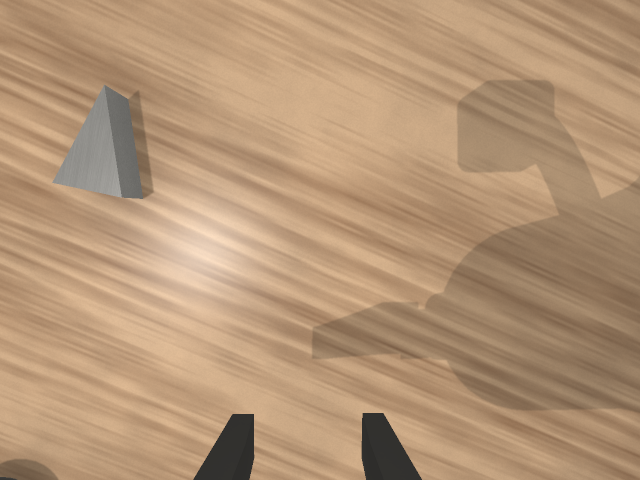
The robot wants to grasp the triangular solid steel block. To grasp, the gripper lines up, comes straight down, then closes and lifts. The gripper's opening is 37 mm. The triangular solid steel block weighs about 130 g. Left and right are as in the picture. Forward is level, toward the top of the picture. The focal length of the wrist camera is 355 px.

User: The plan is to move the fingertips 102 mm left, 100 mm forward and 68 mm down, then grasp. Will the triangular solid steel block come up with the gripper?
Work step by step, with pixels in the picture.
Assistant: Open fingertips: (67, 165) and (142, 166)
Their height above the table: 6 mm
Way in: clear.
The fingers overlap it by 15 mm from their tips.
Width at the pads: 28 mm
Once gripped, the pads press on it about 20° from head-on.
Weight: about 130 g
Center of mass: (106, 158), 3 mm horizontally from the middle of where it's gripped
The pads can hold that.
Answer: Yes

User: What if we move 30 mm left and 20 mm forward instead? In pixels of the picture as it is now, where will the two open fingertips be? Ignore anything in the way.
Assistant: (163, 381) and (274, 381)

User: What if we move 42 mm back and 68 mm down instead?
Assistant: (275, 429) and (342, 429)

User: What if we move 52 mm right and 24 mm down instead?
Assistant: (388, 397) and (476, 396)
